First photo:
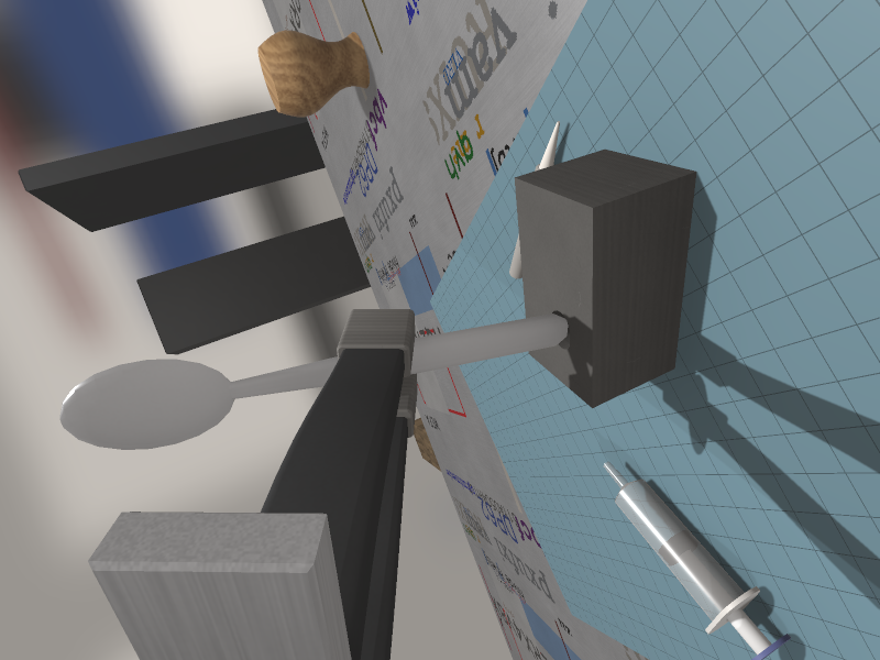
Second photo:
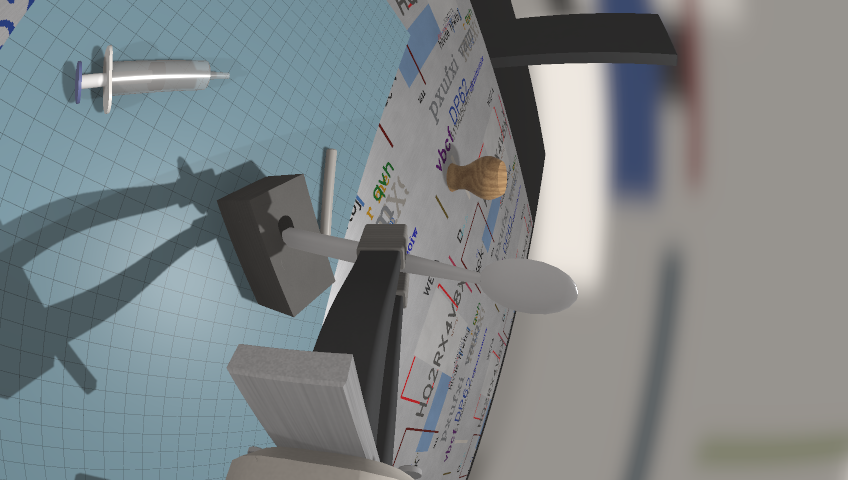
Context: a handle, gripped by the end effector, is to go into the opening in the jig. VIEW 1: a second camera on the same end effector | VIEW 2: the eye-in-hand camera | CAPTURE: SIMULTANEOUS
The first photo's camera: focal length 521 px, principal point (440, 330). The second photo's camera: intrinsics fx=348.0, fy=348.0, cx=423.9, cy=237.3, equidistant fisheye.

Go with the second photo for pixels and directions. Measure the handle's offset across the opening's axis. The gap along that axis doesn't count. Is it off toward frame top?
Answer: No
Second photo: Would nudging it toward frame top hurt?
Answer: No
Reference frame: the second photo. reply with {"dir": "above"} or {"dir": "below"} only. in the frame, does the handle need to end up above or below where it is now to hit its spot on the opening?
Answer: {"dir": "above"}
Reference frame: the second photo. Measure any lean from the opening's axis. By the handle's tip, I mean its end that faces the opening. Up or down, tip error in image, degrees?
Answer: Up 5°
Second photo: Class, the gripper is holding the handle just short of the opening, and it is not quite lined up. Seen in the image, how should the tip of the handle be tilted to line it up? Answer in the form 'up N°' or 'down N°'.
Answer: down 5°
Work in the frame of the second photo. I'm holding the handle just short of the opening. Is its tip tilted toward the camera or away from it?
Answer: Toward the camera.
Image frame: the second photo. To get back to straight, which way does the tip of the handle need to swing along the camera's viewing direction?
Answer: Away from the camera
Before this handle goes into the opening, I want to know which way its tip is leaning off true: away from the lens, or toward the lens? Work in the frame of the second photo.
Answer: Toward the lens
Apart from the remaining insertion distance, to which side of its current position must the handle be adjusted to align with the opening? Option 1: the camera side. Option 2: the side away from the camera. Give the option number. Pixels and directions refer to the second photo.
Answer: 2
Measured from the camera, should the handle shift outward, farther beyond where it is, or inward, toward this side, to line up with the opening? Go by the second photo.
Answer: Outward
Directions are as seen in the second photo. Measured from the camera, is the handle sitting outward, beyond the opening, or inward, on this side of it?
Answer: Inward
